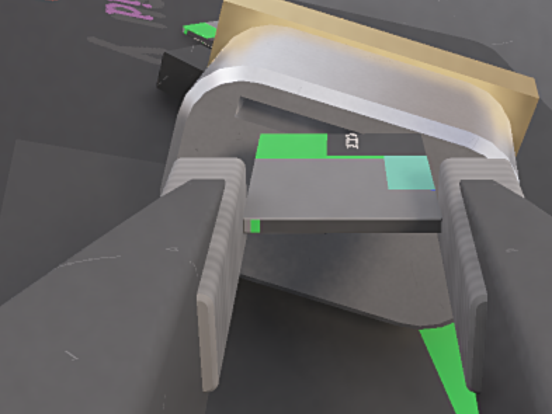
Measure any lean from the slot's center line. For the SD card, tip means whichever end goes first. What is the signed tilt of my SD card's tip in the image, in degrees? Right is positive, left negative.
-6°
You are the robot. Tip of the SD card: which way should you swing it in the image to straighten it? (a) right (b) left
a
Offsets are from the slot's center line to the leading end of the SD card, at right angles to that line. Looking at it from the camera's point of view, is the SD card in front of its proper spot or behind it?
front
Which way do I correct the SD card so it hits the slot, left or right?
left
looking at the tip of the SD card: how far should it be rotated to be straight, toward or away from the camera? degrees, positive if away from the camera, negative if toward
-4°
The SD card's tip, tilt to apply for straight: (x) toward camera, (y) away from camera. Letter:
x
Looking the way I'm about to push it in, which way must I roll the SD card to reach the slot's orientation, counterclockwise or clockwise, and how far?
Clockwise, 16°.
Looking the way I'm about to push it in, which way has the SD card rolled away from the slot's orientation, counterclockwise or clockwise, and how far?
Counterclockwise, 16°.
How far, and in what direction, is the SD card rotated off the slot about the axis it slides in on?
16 degrees counterclockwise
